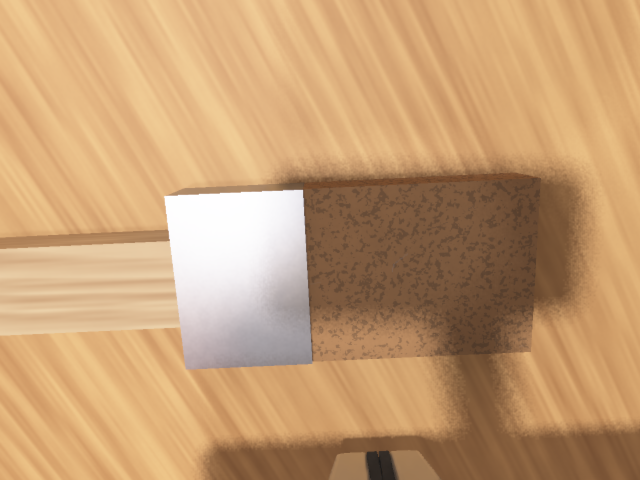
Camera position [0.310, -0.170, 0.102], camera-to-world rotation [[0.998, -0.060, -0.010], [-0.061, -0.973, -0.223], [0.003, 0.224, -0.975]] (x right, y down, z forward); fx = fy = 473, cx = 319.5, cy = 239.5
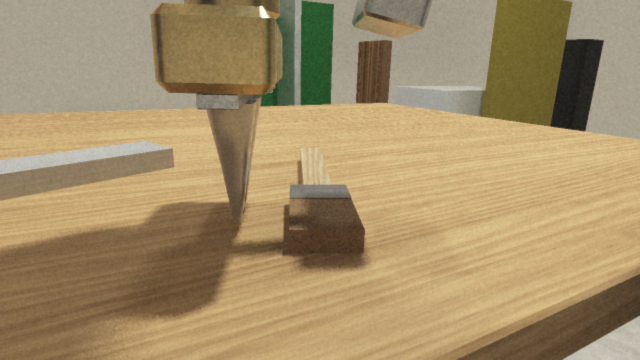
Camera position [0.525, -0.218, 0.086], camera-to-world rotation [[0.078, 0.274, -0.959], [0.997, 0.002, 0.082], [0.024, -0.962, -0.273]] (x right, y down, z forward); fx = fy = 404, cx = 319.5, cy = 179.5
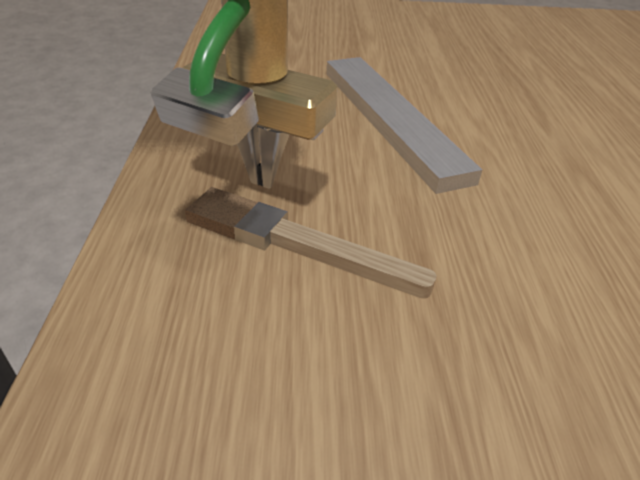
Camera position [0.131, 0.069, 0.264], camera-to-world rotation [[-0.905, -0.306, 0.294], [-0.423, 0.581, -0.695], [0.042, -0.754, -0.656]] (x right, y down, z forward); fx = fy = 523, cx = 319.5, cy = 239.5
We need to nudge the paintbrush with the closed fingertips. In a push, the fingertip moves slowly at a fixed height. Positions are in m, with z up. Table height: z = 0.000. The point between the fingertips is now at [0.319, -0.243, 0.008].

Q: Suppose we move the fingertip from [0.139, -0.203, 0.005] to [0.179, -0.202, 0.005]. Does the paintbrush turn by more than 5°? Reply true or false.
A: false
